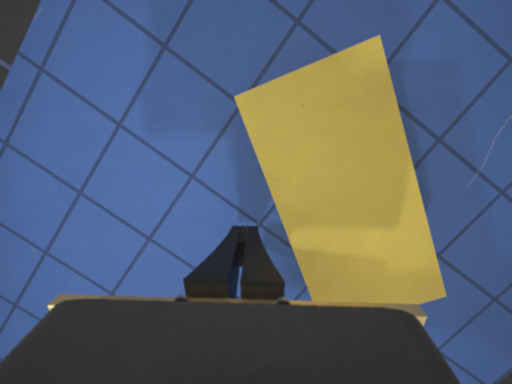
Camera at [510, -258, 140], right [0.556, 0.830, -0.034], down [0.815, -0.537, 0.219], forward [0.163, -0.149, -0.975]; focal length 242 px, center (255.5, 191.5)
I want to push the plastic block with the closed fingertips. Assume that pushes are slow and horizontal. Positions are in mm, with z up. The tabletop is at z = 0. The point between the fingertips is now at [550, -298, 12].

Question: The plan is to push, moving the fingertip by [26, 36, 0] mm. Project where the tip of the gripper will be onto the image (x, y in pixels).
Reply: [324, 241]

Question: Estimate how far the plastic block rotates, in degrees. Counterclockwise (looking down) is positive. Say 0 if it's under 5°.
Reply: 23

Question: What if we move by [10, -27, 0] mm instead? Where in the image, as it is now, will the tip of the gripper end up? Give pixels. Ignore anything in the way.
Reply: [218, 273]

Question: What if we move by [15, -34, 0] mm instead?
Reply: [213, 285]
